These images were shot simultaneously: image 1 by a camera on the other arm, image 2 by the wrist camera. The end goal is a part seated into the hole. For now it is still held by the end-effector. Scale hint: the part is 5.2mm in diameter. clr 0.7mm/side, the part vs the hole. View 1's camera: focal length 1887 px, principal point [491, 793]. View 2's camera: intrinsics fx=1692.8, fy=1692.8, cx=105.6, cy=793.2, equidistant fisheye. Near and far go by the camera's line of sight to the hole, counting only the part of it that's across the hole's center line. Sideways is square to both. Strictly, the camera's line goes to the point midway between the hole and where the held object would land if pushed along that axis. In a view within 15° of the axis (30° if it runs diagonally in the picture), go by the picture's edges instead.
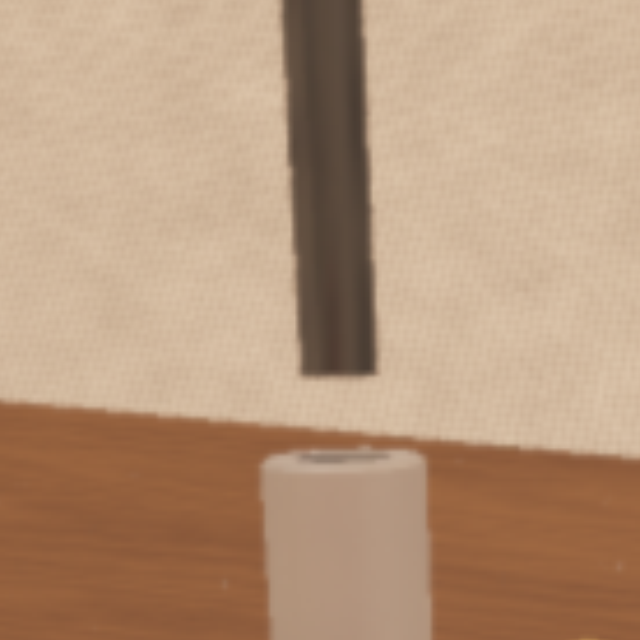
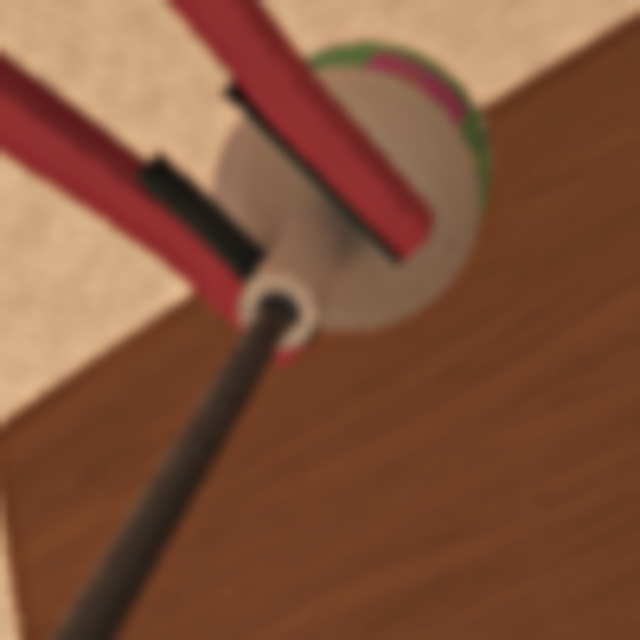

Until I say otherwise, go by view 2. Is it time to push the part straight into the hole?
Yes. It's lined up and straight, so guide it straight in.
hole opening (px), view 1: [343, 457]
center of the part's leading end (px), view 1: [339, 375]
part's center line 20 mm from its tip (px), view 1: [324, 51]
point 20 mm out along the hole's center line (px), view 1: [328, 140]
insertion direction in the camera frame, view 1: [0.03, 0.96, 0.28]
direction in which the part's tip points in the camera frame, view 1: [0.03, 0.96, 0.28]
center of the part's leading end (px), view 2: [270, 324]
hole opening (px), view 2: [277, 313]
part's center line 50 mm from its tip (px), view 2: [188, 463]
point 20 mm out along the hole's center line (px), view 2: [249, 359]
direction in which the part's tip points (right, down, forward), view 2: [0.27, -0.55, 0.79]
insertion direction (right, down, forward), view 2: [0.27, -0.55, 0.79]
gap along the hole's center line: 5.3 mm
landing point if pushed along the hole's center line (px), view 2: [277, 313]
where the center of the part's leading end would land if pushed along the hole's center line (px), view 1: [343, 457]
